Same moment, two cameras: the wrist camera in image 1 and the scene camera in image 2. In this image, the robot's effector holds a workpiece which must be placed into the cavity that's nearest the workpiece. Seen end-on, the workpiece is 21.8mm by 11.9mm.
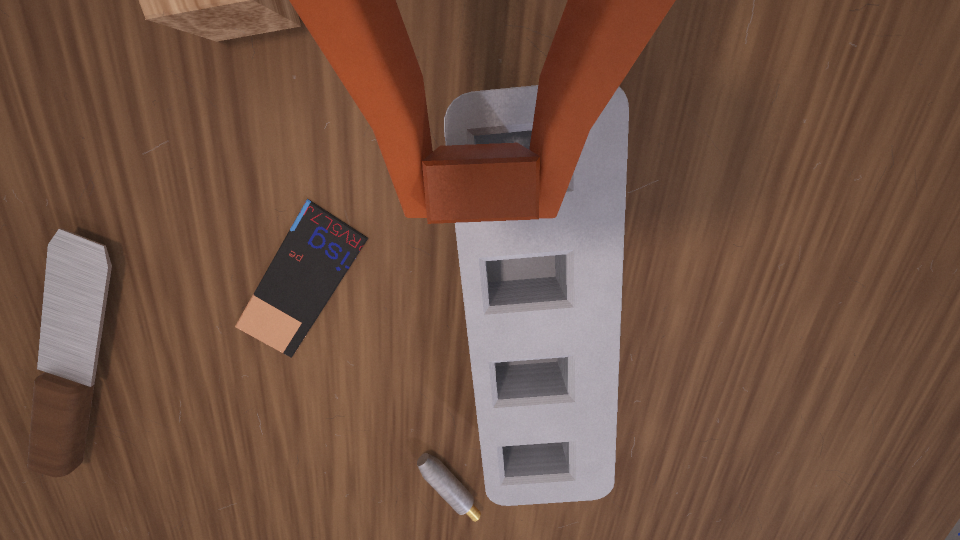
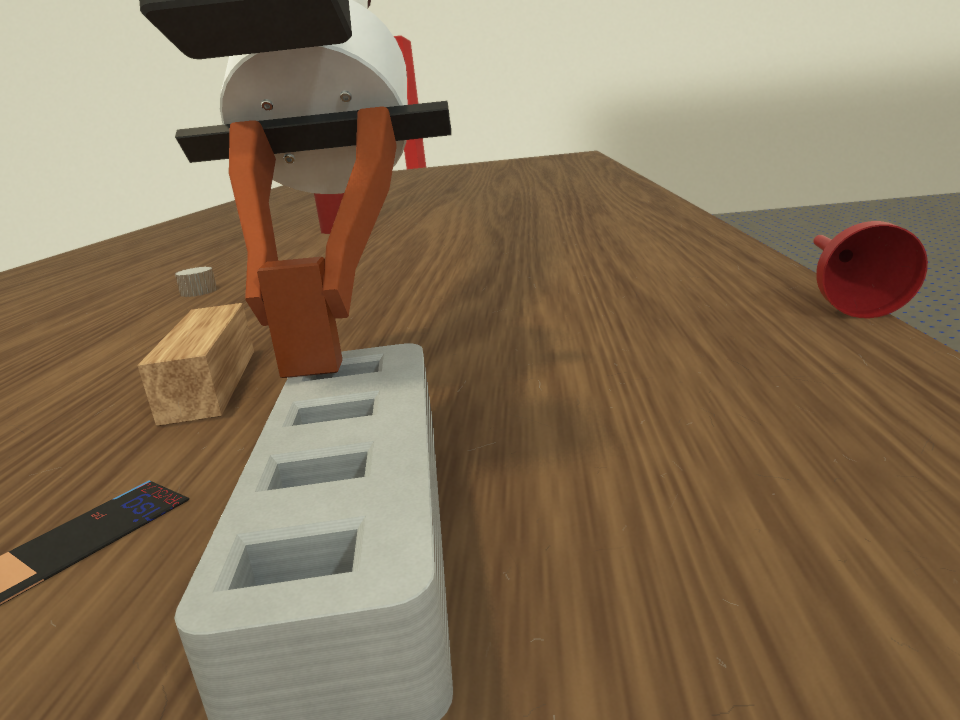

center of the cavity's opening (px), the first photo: (521, 160)
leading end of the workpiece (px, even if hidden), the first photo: (479, 165)
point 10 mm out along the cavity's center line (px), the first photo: (525, 164)
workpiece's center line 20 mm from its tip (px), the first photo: (480, 175)
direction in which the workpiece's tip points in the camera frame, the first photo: [-0.01, -0.37, 0.93]
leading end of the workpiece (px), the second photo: (312, 370)
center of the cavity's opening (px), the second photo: (344, 366)
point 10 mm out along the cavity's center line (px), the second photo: (339, 342)
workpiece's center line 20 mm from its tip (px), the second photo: (302, 320)
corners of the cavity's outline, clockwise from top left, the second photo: (313, 364), (378, 355), (376, 370), (307, 379)
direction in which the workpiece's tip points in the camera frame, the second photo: [0.09, 0.93, 0.37]
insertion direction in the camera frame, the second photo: [0.10, 0.93, 0.35]
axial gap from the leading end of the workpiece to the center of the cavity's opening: 0.4 mm
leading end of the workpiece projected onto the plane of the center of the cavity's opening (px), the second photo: (312, 371)
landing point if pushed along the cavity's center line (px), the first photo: (479, 165)
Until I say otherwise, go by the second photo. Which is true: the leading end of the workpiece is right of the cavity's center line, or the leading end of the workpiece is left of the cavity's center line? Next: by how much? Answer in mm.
11.9 mm left
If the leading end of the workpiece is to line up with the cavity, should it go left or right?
right
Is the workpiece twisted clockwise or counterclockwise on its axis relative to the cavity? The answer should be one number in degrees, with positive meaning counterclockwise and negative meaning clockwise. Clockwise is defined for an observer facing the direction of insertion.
-3.0
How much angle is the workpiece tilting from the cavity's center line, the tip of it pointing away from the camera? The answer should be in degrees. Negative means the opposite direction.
+1.1
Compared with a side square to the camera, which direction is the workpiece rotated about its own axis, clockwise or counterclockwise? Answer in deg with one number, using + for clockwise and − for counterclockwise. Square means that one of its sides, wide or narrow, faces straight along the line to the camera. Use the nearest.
+14.6
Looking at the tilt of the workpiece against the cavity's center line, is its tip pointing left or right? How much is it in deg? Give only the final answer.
0.4 degrees left
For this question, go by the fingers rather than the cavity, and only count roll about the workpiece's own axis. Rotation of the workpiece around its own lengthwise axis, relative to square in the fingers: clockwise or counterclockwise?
counterclockwise
